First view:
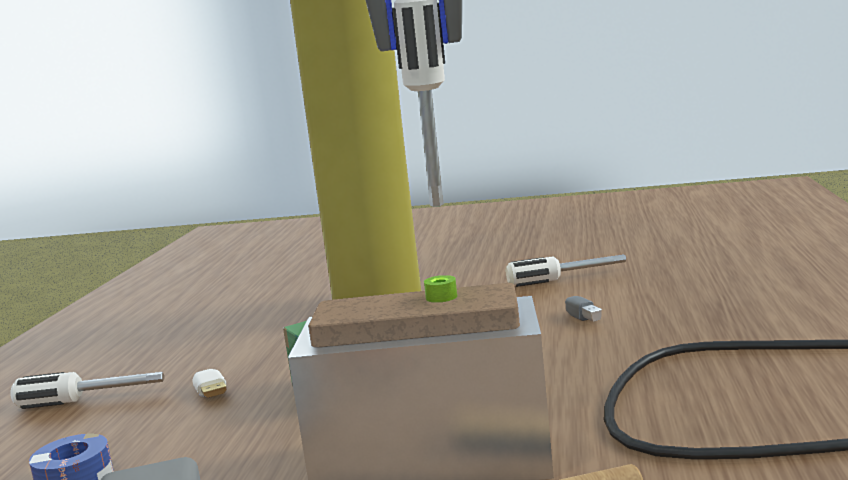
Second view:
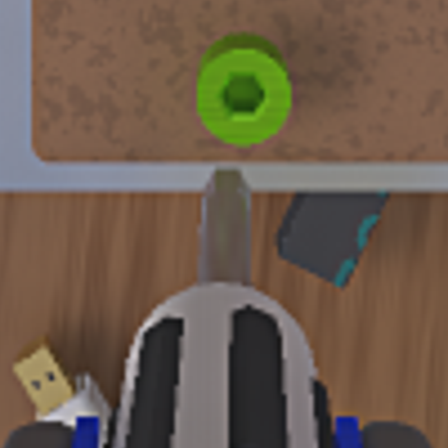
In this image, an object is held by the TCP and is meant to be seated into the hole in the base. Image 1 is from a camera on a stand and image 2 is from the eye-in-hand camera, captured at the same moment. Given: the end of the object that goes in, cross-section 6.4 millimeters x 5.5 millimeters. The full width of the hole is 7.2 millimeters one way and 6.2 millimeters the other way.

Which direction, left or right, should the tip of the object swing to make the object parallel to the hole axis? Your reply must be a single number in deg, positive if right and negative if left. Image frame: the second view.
-1
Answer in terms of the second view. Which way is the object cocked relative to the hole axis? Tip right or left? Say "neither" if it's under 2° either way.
neither
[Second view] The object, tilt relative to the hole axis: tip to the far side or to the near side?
Far side
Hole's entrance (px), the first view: [439, 280]
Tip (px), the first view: [436, 205]
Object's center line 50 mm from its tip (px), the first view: [425, 97]
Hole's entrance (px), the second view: [243, 96]
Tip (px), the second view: [226, 189]
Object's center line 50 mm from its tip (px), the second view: [221, 350]
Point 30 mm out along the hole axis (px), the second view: [246, 171]
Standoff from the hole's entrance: 35.7 mm
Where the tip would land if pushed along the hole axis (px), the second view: [226, 97]
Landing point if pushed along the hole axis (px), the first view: [445, 279]
